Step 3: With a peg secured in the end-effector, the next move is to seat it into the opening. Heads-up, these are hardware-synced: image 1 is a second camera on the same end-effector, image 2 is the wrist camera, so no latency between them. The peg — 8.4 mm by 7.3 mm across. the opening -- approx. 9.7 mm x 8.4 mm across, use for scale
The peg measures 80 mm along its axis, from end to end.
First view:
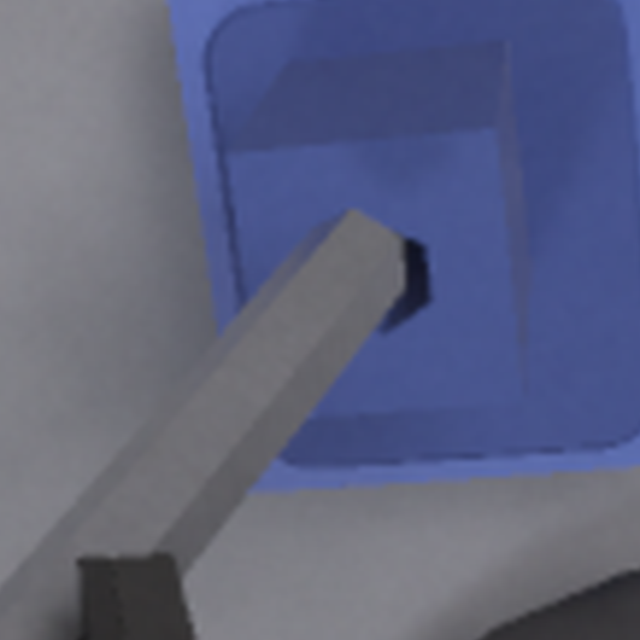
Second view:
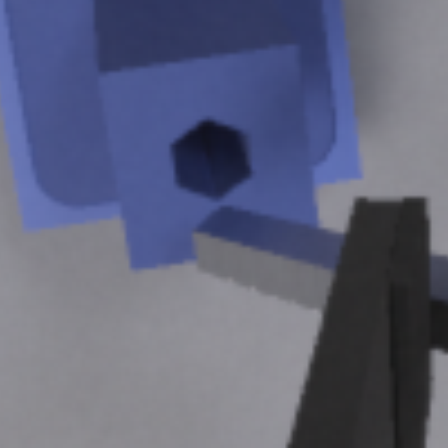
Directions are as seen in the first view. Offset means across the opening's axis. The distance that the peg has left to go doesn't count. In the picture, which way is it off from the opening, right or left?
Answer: left
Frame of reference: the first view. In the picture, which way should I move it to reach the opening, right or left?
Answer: right
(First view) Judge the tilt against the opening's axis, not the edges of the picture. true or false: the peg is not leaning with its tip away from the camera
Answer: true
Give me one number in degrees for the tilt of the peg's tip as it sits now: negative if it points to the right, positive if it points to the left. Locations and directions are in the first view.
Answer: -12.6°
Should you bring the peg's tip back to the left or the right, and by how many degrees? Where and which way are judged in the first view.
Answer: The left, 12.6°
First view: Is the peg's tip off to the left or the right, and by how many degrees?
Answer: The right, 12.6°
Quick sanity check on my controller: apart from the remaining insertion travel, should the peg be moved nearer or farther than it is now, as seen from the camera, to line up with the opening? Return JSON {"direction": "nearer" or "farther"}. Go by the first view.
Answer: {"direction": "farther"}
